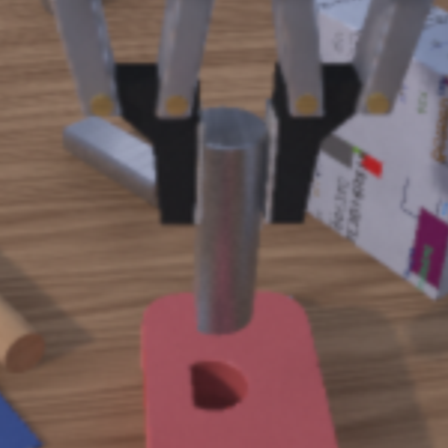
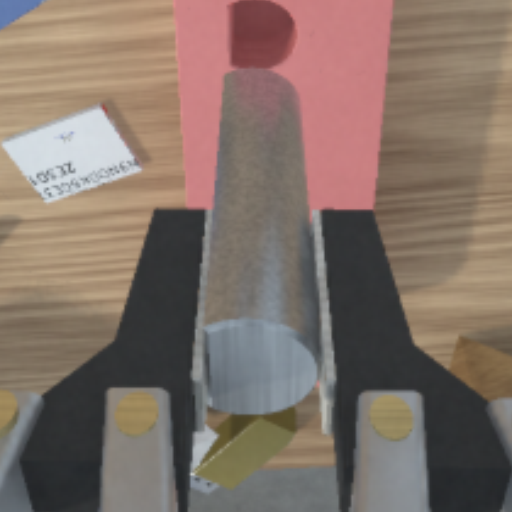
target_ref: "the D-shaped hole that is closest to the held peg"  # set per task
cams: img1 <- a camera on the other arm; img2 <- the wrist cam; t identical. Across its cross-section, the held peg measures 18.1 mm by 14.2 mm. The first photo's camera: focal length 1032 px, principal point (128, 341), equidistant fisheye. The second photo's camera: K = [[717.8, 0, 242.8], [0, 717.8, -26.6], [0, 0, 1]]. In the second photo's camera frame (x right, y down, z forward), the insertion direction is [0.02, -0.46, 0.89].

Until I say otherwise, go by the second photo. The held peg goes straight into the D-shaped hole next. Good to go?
Yes. It's lined up and straight, so guide it straight in.
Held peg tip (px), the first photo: (216, 312)
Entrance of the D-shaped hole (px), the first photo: (212, 384)
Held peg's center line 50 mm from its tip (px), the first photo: (225, 135)
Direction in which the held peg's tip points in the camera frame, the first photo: [0.01, 0.74, 0.67]
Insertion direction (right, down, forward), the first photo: [0.01, 0.74, 0.67]
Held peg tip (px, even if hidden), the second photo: (252, 105)
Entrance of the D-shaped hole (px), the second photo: (254, 36)
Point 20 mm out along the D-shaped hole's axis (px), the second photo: (253, 91)
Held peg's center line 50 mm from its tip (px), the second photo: (247, 354)
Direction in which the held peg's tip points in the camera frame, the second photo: [0.02, -0.46, 0.89]
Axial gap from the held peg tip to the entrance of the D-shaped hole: 24.5 mm
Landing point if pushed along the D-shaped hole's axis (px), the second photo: (253, 36)
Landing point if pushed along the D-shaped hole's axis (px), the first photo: (211, 384)
